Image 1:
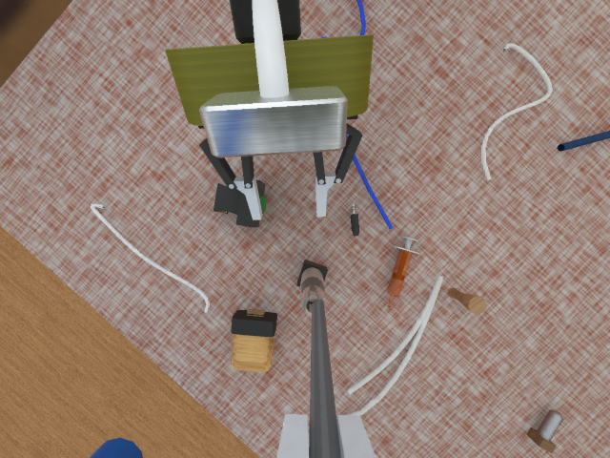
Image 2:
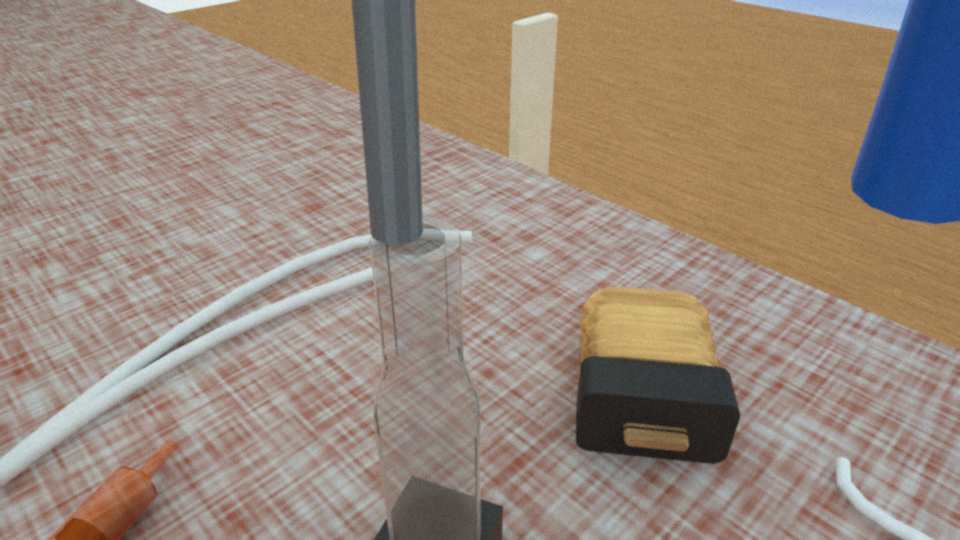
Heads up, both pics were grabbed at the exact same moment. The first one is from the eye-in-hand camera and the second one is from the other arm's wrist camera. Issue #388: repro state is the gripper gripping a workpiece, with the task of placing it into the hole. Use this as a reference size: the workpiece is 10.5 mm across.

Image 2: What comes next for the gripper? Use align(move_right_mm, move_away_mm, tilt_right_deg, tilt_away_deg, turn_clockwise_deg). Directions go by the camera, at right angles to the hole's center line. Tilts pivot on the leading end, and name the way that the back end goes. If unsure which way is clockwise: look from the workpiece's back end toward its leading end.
align(3.6, -0.9, -1, -2, 0)
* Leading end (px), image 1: [318, 306]
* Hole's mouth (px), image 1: [313, 306]
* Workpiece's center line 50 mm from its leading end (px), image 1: [319, 336]
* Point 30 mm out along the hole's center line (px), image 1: [314, 320]
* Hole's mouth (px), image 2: [415, 238]
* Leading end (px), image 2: [396, 231]
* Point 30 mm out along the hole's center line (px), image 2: [405, 94]
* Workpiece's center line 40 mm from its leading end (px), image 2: [385, 24]
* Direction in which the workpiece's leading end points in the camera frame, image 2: [-0.02, 0.84, 0.55]
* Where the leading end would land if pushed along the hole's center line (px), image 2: [397, 237]
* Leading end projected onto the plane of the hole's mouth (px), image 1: [318, 306]
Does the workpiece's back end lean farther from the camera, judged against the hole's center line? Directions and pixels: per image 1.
Yes
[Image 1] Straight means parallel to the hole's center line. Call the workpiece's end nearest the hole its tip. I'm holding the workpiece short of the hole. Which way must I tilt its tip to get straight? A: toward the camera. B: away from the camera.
B
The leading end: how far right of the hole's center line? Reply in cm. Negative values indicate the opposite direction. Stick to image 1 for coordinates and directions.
0.4
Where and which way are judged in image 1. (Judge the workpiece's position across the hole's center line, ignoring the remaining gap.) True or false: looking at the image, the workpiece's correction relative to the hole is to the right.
False
